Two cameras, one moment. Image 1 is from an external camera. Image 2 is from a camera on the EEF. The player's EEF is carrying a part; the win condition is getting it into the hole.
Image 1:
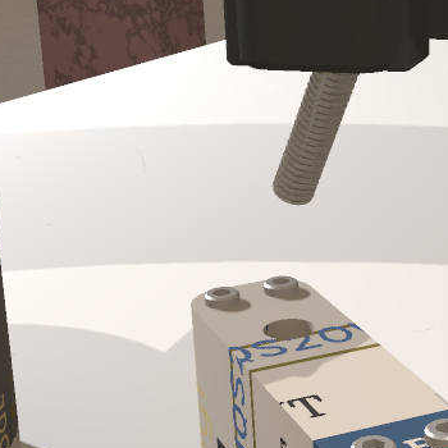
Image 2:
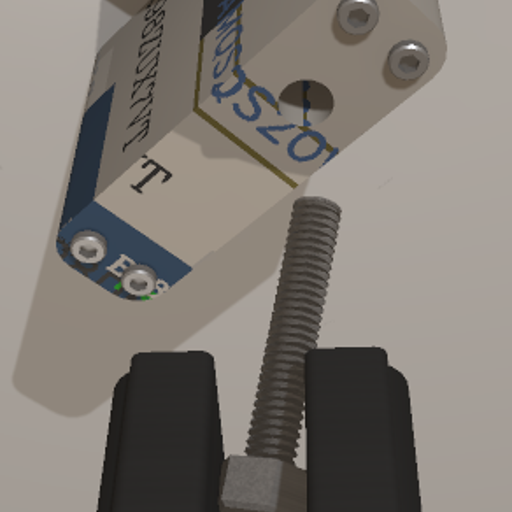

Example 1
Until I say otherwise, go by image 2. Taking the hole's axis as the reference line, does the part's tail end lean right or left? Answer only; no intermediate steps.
left

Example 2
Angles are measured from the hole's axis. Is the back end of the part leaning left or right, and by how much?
Left, 12°

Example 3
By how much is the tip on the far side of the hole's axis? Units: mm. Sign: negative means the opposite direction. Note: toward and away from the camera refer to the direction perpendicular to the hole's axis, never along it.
+1

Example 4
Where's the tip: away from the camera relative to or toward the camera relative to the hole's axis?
away

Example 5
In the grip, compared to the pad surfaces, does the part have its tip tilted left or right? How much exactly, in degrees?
right, 11°

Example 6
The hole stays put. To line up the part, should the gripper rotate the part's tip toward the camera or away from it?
Rotate the tip 26° away from the camera.

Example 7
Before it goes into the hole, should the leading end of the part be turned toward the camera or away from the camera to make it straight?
away

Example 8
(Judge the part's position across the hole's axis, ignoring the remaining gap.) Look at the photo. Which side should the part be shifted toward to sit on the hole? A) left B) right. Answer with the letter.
A

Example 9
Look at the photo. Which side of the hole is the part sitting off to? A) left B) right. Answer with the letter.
B

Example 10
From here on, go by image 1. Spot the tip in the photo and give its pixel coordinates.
(292, 192)

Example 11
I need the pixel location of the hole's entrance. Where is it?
(289, 329)

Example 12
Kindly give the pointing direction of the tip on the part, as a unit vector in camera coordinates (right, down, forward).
[-0.26, 0.78, 0.57]

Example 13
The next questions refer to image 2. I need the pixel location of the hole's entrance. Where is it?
(305, 103)

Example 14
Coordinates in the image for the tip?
(317, 206)

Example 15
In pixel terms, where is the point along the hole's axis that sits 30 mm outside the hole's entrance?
(310, 256)

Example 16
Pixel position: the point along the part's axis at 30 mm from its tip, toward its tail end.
(271, 451)

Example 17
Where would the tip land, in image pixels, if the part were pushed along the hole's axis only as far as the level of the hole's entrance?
(314, 110)

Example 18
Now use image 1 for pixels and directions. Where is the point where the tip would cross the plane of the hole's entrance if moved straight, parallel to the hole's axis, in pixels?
(299, 326)

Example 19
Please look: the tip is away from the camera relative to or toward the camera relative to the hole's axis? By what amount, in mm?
away, 1 mm

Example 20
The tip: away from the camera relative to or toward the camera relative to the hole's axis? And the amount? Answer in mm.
away, 1 mm

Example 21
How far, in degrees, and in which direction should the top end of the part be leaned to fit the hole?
18° to the left
